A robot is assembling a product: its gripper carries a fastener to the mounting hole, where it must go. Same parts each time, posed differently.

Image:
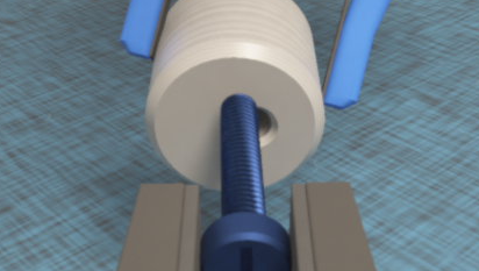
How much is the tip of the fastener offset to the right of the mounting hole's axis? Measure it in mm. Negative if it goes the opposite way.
-3.0
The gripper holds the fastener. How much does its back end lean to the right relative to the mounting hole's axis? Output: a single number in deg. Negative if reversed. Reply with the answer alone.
1.5

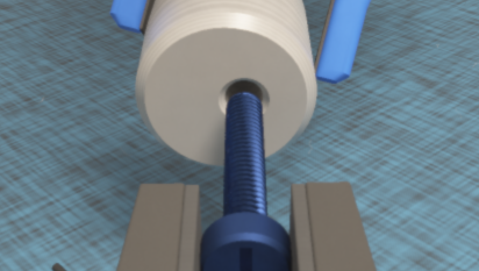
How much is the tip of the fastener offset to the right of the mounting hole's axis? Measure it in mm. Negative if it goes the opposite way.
0.0
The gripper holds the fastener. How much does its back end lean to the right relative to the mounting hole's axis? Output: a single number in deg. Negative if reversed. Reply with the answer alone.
0.0

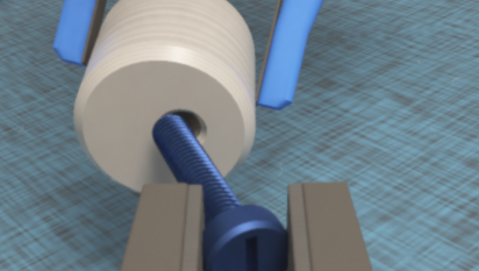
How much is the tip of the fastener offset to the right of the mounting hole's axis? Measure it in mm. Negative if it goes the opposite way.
-2.6
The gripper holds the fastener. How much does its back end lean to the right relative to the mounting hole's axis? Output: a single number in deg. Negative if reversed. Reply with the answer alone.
19.9

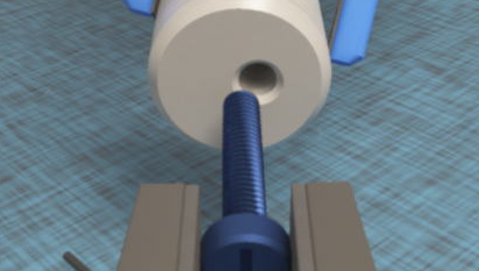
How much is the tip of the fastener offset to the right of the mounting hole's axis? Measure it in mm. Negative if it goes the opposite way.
-3.7
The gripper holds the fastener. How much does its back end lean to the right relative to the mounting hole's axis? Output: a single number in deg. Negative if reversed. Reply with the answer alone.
0.4

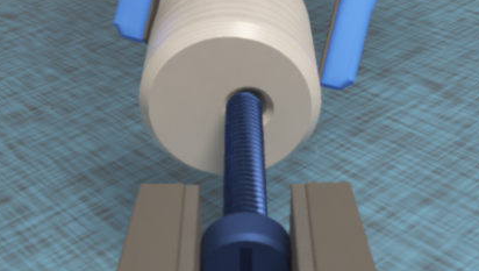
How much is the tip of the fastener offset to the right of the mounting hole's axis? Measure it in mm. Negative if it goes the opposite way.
-0.9
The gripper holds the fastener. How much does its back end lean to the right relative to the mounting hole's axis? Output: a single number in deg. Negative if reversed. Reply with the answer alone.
0.1

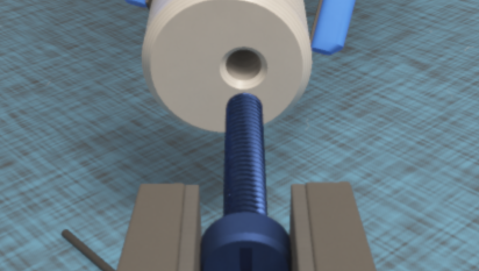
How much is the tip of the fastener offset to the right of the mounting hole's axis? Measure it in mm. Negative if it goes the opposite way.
0.0
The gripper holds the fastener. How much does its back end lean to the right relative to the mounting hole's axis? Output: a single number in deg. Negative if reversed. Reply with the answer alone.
0.0

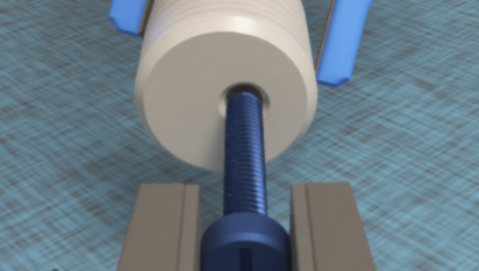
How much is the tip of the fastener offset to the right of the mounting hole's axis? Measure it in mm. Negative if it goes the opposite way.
0.0
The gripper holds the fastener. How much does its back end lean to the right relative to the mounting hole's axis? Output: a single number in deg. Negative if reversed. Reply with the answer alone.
-0.3
